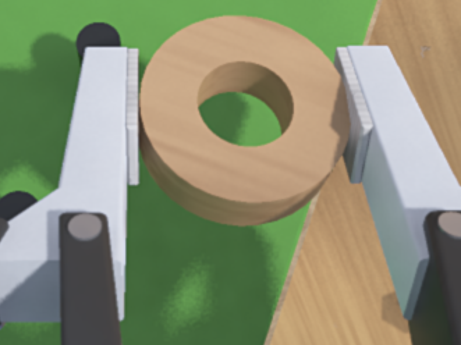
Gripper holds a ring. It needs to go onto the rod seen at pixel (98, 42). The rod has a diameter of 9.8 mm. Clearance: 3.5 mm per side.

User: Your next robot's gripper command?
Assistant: Tilt the ring's back end 3 degrees left and 8 degrees closer to the camera, pivoting on its leading end. Move the ring 28.2 mm left and 26.0 mm farther from the camera. Then guide it straight on.
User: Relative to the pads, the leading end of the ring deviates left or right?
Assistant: left
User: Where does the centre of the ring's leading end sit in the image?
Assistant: (235,131)
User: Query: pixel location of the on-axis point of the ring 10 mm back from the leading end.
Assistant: (244,105)
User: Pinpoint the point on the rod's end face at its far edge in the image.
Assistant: (99,22)
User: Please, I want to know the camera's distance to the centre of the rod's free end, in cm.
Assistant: 17.9 cm
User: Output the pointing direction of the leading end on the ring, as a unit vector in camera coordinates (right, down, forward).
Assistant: [-0.06, 0.52, 0.85]
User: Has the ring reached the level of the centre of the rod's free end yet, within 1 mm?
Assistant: no
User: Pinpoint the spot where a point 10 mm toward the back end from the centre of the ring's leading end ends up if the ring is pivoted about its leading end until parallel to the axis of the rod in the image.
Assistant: (241,113)
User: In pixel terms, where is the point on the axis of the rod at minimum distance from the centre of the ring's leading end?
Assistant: (92,1)
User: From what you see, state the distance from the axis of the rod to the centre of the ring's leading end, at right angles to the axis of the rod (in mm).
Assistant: 38.3
